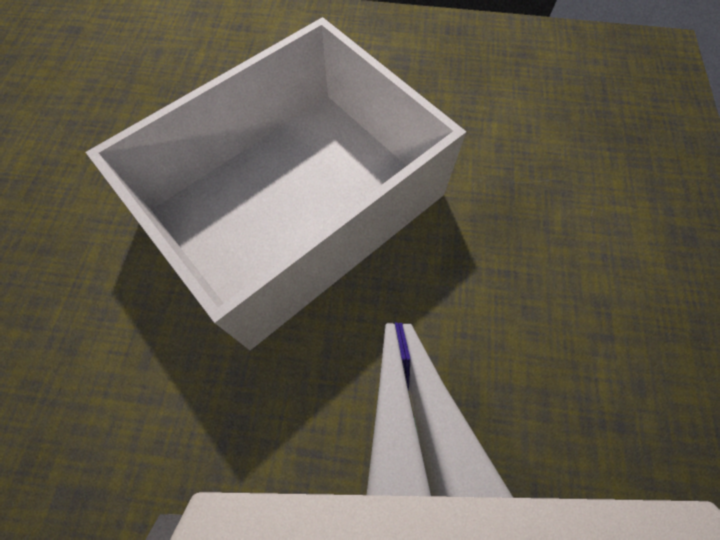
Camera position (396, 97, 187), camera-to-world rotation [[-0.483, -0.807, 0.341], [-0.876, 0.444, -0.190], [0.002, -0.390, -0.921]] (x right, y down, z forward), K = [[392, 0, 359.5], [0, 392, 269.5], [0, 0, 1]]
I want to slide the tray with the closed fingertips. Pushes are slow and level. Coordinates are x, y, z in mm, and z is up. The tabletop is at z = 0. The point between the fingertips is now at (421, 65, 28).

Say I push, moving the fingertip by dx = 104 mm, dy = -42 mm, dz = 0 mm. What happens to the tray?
It slides, and turns counterclockwise by about 35° (seen from above).

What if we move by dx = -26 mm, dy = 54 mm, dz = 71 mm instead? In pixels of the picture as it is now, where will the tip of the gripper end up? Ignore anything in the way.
(263, 498)

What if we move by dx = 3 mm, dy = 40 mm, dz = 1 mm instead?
(306, 379)
